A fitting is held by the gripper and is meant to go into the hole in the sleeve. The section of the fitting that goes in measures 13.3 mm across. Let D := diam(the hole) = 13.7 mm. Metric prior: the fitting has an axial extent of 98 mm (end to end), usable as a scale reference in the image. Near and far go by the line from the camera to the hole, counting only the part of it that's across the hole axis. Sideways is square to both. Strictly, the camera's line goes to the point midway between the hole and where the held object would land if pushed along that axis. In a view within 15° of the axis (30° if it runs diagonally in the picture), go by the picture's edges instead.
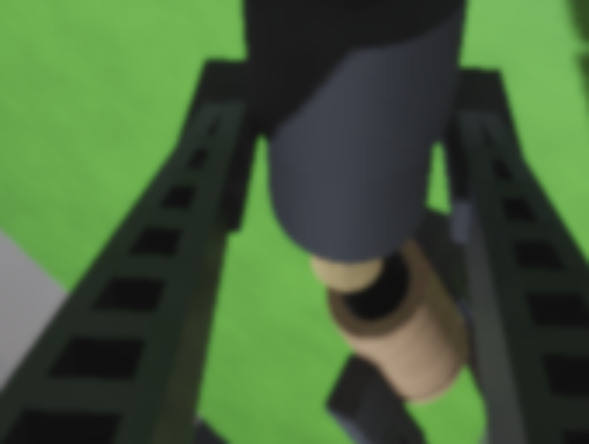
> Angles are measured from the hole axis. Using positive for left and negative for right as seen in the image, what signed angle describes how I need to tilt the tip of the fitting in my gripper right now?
-18°

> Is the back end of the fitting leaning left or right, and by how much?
Right, 18°

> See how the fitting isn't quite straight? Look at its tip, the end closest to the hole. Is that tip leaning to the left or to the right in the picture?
Left

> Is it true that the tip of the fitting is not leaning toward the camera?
Yes

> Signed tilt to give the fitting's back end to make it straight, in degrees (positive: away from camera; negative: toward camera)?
+13°

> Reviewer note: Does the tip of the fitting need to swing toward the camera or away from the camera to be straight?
The tip needs to swing 13° toward the camera.

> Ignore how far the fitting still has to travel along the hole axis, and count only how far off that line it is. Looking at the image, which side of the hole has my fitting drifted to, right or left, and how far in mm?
Left, 1.7 mm

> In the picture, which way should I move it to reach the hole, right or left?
right

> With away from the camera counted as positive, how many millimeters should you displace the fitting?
2.1 mm
